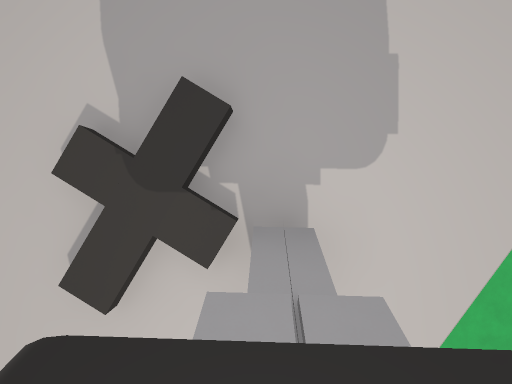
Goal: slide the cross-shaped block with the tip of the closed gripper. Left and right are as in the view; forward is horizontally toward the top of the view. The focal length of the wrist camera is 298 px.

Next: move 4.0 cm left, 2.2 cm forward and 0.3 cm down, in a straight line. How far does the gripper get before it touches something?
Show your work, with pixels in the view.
Path of the gripper's tip: (282, 248) to (197, 198)
Height above the table: 0.6 cm to 0.3 cm
After 0.9 cm, a finger hits the cross-shaped block at (236, 220).
Answer: About 0.9 cm
